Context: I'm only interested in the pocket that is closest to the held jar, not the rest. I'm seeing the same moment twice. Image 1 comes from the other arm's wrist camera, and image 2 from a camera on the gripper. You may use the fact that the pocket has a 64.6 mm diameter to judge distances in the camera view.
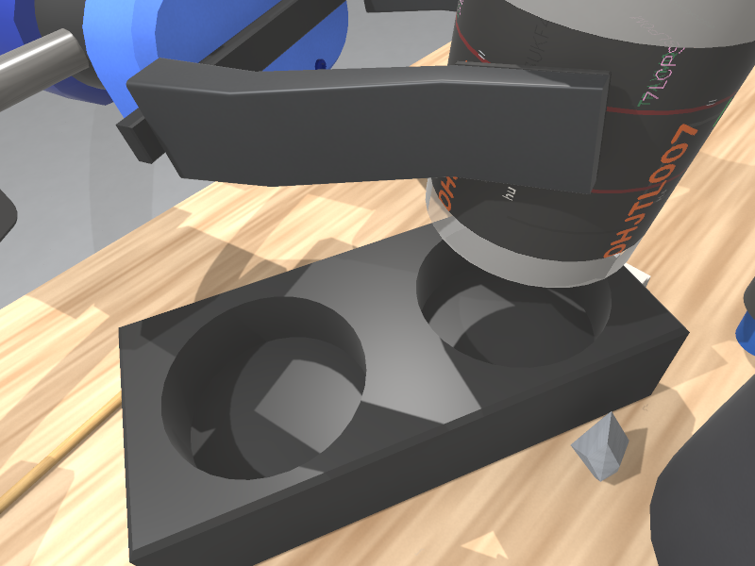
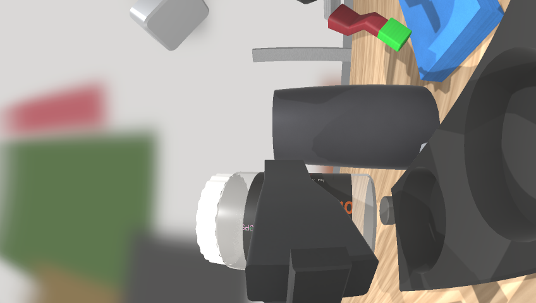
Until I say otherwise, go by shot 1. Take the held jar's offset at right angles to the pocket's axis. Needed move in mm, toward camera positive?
2.9 mm

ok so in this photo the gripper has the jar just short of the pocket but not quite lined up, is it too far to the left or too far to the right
too far to the right

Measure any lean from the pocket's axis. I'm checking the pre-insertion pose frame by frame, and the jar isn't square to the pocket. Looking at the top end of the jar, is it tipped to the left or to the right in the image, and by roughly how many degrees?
To the right, about 9°
